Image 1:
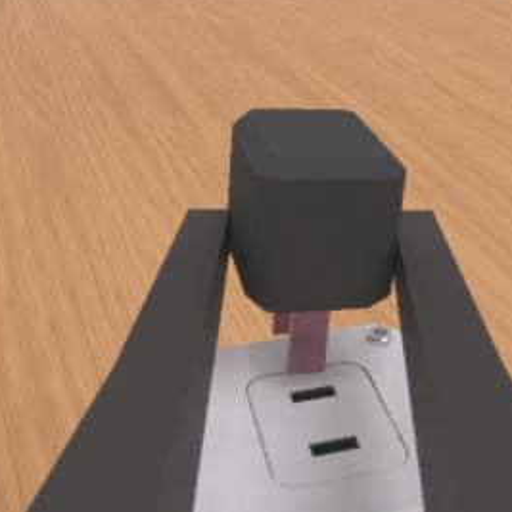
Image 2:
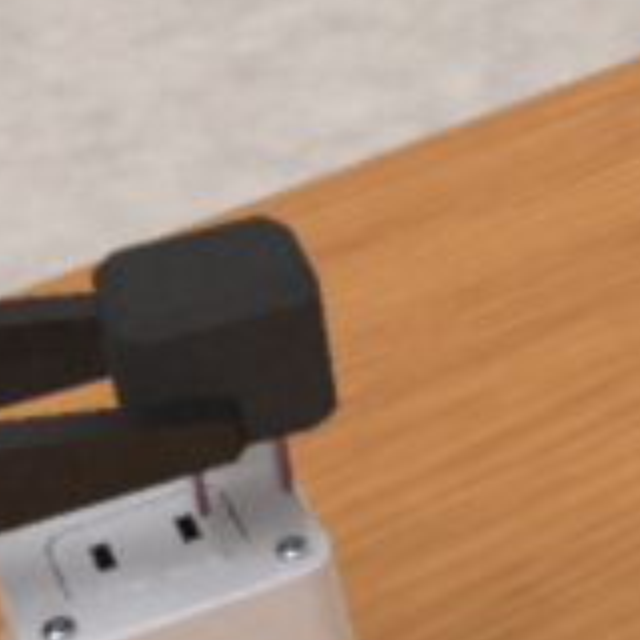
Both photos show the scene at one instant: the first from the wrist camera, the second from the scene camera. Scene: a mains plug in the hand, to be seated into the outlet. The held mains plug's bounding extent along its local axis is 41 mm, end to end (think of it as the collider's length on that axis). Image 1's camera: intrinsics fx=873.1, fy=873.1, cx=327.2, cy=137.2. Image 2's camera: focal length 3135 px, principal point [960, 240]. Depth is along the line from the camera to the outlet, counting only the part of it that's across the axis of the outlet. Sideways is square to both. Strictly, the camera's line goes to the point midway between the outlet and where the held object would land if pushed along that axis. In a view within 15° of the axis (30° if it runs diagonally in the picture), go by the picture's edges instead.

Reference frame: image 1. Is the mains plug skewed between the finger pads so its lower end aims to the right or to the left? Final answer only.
Left

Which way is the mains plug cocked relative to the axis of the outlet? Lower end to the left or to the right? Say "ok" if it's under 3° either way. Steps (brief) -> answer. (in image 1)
Lower end at [296, 352]
30 mm back along its center line: [310, 194]
If it were straight, that would be at [296, 199]
The difference has a component of 14.2 px to the right
At about 6.11 px/mm, that's 14.2 / 6.11 = 2.3 mm
Its back end leans asin(2.3 / 30) = 4° that way, so its lower end points to the left
Final answer: Left

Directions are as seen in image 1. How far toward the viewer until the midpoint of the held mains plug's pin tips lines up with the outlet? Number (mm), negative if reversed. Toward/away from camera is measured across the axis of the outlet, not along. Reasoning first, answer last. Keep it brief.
Image 1: lower end at [296, 352], outlet at [323, 419]
Image 2: lower end at [243, 494], outlet at [145, 542]
Let g be the gap along the axis, d the offset away from image 1's camera, and s the offset to the right in image 1
s ≈ -4.5 mm
In image 1 it looks 11.1 mm out along the axis: 0.76 g + 0.65 d + 0.01 s = 11.1
In image 2 it looks 15.4 mm across the axis (right is positive): 0.98 d - 0.17 s = 15.4
Solving: g = 1.9 mm, d = 14.9 mm
Final answer: +14.9

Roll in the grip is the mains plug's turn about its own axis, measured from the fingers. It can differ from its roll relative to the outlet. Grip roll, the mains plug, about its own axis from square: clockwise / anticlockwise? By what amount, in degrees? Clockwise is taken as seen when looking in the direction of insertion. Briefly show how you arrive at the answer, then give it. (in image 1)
Across its lower end, its midline runs from [279, 353] to [314, 351]
Square in the fingers, that would run from [278, 351] to [314, 353]
So it's rolled about 14° anticlockwise
Final answer: Anticlockwise, 14°

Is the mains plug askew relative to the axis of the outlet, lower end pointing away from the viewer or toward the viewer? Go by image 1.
Toward

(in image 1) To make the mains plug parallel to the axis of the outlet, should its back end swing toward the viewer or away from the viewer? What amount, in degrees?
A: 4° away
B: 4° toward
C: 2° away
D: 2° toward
B
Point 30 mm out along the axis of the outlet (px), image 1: [325, 257]
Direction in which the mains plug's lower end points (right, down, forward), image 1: [-0.09, 0.95, 0.31]
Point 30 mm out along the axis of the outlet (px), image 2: [96, 370]
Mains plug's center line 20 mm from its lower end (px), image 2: [223, 385]
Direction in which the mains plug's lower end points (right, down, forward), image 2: [0.02, 0.84, 0.54]
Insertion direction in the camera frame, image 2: [0.11, 0.87, 0.49]
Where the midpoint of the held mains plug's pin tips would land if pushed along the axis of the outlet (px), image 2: [246, 506]
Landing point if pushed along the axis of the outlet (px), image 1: [296, 361]
